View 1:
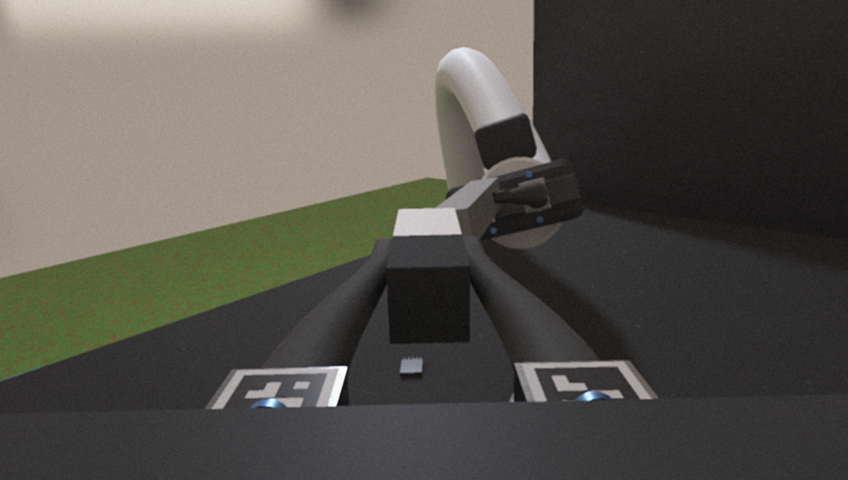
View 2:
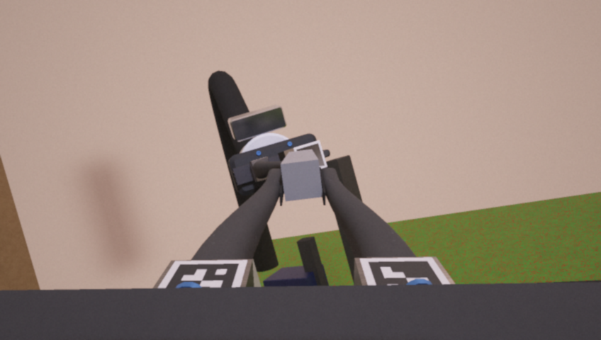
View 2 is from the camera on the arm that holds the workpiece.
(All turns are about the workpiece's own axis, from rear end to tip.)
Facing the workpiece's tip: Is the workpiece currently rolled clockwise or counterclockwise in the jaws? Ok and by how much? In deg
Clockwise, 6 degrees
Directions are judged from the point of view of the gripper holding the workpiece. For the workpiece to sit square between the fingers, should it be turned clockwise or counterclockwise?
Clockwise
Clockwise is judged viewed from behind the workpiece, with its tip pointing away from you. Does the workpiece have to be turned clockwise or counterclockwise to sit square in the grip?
Clockwise
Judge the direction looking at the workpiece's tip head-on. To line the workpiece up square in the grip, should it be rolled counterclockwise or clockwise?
Counterclockwise
